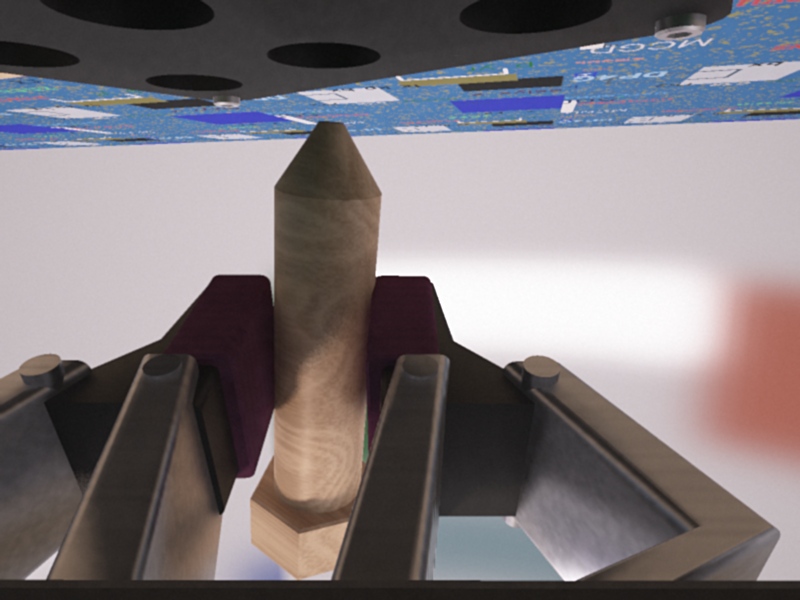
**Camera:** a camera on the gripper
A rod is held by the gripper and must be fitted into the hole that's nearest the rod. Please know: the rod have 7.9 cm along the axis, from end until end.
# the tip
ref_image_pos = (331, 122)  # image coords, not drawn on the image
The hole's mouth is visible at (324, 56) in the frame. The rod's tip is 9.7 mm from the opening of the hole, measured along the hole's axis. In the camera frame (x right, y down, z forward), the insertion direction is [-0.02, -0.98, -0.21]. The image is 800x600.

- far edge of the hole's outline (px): (325, 68)
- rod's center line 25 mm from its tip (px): (325, 278)
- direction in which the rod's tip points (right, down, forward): [0.09, -0.93, -0.36]
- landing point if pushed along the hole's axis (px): (328, 53)
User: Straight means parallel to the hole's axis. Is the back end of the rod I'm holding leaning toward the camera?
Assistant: No.
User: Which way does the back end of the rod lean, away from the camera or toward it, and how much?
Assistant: Away from the camera, 10 degrees.
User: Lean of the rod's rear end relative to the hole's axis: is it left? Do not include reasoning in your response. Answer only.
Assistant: yes
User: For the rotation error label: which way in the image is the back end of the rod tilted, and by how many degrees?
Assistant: Left, 5°
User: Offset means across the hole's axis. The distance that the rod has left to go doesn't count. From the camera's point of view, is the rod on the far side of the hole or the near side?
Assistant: The near side
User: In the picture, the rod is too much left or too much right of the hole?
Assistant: Too much right
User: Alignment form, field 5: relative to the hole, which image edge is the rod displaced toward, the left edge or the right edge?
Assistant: Right edge
